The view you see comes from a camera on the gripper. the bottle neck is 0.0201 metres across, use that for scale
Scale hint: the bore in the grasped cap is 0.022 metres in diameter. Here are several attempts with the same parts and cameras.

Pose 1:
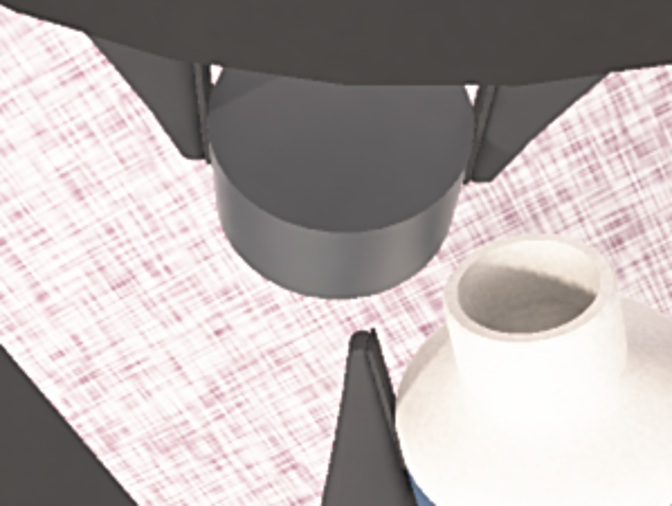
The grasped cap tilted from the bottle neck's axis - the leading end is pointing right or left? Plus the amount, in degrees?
13 degrees left
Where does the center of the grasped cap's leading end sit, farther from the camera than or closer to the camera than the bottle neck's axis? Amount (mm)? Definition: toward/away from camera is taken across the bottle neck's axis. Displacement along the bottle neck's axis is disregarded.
1.5 mm farther
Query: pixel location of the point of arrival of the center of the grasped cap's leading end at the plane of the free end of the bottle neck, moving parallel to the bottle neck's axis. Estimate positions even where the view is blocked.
[370, 311]
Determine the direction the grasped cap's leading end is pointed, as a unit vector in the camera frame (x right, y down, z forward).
[-0.02, 0.57, 0.82]

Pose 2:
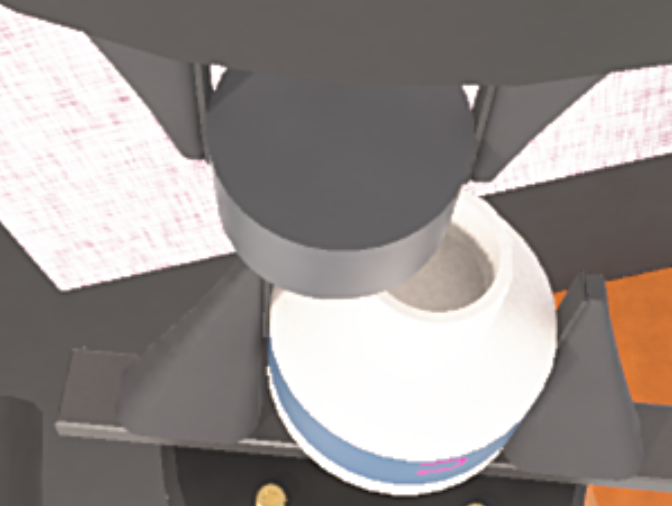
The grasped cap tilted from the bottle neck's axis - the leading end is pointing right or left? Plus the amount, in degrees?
0 degrees
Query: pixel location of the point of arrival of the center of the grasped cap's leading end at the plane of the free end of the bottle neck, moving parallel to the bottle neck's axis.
[327, 242]
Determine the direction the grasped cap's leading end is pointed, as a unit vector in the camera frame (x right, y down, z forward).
[-0.03, 0.47, 0.88]

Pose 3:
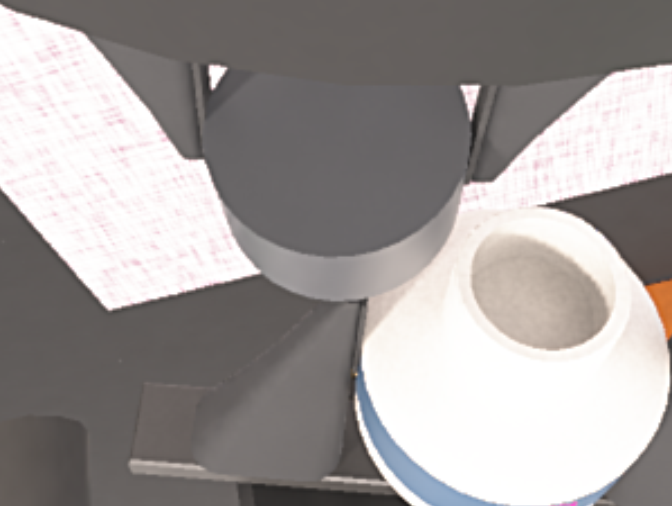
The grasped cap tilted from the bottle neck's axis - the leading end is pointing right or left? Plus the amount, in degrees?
2 degrees right
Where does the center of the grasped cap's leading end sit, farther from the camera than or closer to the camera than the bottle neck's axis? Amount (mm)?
0.8 mm farther
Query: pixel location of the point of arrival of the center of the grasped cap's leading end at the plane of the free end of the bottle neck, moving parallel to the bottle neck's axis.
[338, 220]
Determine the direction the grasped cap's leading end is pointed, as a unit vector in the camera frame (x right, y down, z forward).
[0.06, 0.44, 0.90]

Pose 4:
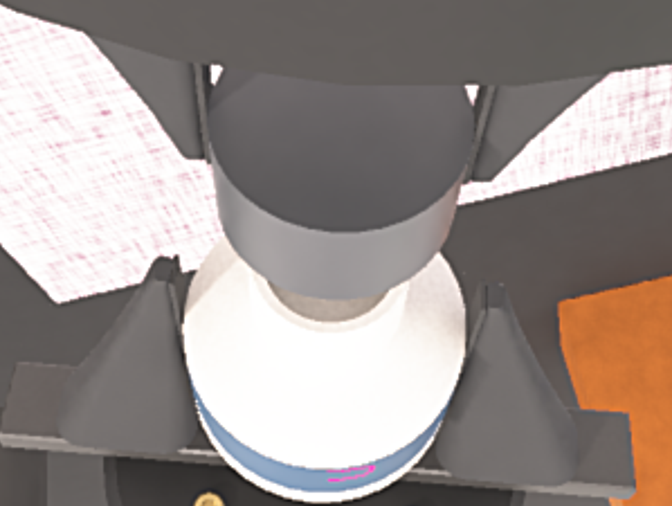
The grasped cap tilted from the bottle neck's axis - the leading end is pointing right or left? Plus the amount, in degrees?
0 degrees
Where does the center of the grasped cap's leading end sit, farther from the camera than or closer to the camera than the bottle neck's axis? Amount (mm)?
0.0 mm
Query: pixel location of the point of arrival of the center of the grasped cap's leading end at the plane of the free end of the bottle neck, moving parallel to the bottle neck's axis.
[329, 260]
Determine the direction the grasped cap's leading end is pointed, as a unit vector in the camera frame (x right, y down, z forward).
[-0.02, 0.57, 0.82]

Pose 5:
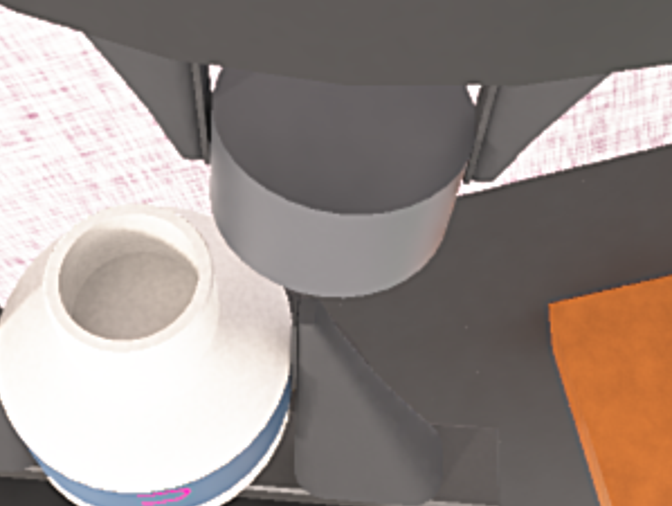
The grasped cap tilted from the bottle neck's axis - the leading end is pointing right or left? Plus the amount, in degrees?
5 degrees left
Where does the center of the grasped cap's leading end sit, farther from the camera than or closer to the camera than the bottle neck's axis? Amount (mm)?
0.5 mm farther
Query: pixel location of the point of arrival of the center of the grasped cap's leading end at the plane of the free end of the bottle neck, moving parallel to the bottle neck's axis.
[325, 249]
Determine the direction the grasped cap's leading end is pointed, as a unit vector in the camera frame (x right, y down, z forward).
[-0.10, 0.65, 0.75]

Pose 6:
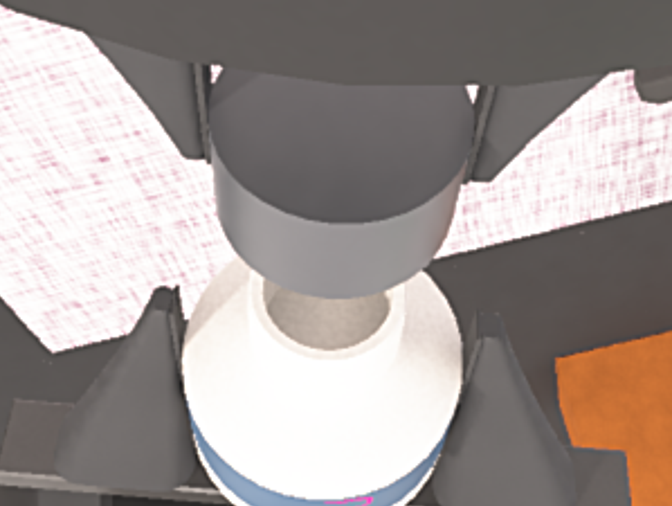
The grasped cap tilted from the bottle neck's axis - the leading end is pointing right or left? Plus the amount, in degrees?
0 degrees
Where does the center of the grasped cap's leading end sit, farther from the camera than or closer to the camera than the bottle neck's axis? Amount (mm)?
0.7 mm farther
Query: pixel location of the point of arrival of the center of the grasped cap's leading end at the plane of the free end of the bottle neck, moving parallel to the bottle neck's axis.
[327, 284]
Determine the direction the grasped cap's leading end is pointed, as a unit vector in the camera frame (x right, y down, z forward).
[-0.03, 0.61, 0.79]

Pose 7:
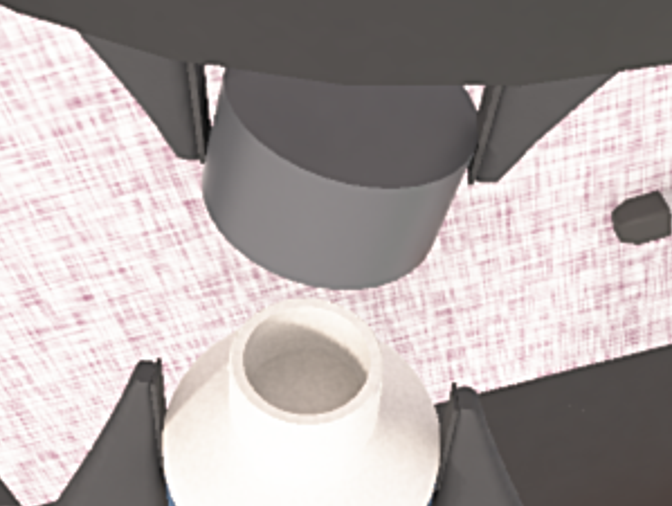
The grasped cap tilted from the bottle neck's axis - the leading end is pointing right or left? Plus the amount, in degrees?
10 degrees left
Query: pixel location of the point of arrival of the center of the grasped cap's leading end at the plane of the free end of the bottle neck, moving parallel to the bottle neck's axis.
[310, 358]
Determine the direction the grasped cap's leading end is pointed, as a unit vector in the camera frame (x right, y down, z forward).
[-0.22, 0.75, 0.62]

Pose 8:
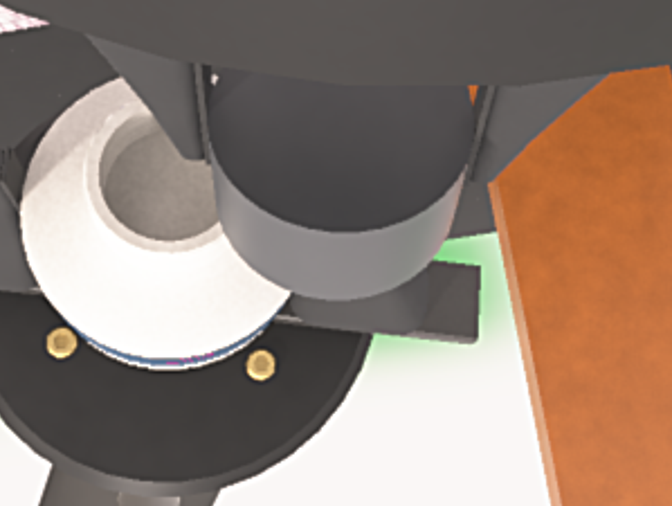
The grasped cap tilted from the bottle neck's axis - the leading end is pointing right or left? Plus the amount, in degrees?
5 degrees right
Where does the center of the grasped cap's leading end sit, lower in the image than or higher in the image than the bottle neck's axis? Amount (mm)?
3.8 mm lower
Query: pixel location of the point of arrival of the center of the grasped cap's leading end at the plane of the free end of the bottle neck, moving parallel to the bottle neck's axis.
[325, 207]
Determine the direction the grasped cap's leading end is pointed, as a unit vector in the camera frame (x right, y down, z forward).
[-0.02, 0.57, 0.82]
